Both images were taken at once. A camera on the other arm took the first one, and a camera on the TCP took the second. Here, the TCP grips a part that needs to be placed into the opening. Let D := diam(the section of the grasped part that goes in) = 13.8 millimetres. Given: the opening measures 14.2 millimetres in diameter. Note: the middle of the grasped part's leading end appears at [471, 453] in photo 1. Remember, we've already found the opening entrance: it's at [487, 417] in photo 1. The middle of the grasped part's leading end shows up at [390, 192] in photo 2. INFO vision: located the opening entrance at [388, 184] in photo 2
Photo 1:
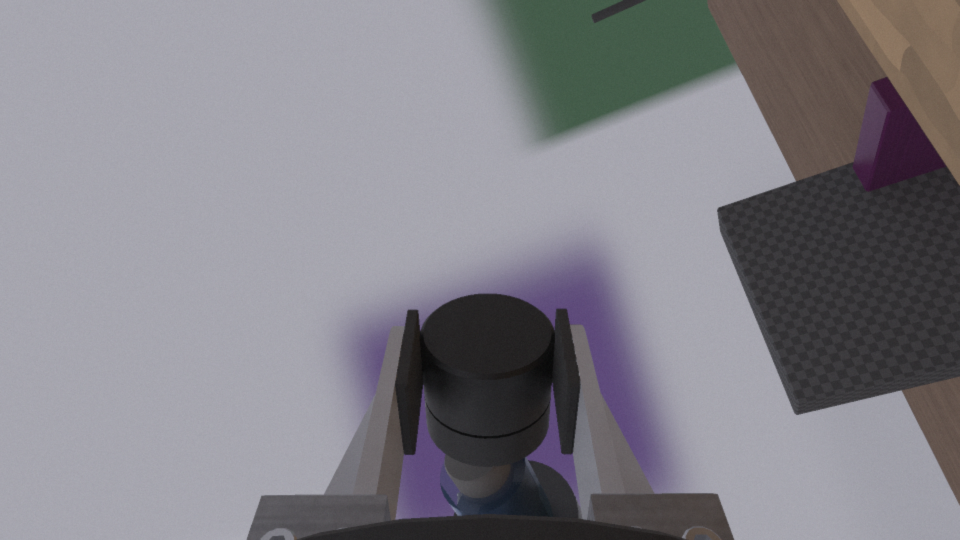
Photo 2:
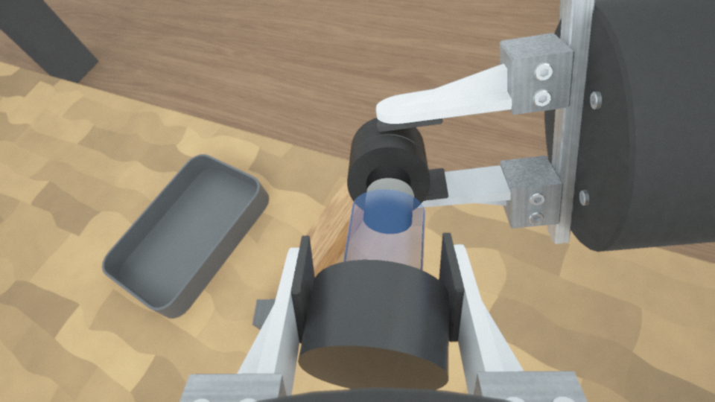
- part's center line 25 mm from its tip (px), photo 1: [504, 506]
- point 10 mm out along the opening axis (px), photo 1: [488, 448]
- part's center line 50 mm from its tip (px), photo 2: [373, 363]
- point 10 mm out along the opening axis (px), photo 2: [388, 201]
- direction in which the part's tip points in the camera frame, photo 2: [0.12, -0.80, 0.59]
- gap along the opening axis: 10.6 mm
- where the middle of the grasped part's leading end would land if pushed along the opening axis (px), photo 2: [389, 174]
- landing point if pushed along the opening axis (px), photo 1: [470, 420]
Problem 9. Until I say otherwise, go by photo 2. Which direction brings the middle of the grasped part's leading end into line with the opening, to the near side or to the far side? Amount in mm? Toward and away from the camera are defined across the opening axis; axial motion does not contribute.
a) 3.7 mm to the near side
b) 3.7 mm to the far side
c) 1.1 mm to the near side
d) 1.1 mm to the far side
b
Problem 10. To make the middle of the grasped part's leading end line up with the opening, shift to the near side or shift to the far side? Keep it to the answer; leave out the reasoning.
far side
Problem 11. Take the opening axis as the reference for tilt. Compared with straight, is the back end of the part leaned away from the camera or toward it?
Away from the camera
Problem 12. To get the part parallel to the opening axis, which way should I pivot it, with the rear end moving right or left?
right
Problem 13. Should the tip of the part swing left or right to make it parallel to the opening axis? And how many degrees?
left, 6 deg
